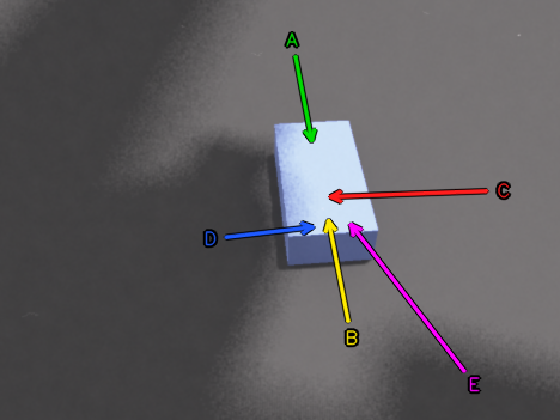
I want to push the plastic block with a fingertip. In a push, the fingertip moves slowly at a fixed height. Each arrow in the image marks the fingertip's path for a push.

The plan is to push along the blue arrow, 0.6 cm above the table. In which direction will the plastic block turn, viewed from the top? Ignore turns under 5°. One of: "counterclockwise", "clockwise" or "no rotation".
counterclockwise
